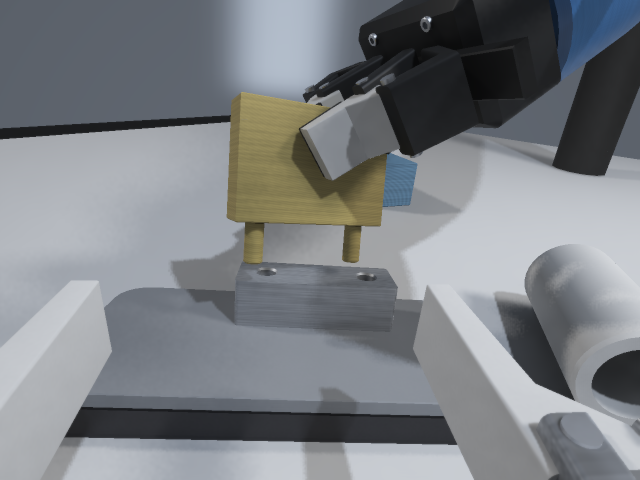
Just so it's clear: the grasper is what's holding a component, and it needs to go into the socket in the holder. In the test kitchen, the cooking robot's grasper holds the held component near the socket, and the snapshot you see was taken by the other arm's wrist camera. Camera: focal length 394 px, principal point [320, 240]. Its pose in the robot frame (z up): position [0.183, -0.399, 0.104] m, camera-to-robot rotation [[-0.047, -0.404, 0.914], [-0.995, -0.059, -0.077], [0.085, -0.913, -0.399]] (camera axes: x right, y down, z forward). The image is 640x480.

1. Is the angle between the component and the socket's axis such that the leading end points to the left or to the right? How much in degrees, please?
0.5 degrees right
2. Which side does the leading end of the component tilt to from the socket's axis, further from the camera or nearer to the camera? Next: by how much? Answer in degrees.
9.3 degrees nearer
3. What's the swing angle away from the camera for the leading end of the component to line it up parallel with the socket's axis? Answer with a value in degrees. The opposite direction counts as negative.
+9.3
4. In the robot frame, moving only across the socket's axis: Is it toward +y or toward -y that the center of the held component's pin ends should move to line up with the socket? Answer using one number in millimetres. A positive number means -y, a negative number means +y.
+5.7
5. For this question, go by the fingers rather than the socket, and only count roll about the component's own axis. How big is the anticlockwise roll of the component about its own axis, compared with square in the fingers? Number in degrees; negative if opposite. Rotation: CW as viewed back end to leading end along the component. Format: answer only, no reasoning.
-0.3
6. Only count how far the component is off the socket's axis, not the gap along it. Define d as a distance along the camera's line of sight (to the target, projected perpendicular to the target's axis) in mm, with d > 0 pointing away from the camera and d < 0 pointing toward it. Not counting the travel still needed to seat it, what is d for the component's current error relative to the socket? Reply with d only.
-7.2
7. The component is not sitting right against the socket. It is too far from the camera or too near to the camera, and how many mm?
Too near to the camera, by 7.2 mm.
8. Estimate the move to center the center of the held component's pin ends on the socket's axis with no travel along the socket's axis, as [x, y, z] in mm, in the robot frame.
[6.8, -5.7, -0.9]
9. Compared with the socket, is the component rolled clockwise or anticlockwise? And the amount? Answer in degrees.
21.3 degrees anticlockwise
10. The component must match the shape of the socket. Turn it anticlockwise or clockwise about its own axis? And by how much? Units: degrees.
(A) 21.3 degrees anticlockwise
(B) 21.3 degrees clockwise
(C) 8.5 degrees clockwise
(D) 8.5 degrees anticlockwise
B
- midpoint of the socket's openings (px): [316, 274]
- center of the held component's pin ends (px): [304, 262]
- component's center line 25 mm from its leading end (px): [308, 197]
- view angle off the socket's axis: 68.9 degrees
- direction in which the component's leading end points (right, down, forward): [-0.07, 0.99, 0.12]
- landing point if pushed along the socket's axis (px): [303, 279]
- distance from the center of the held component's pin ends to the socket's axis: 8.9 mm
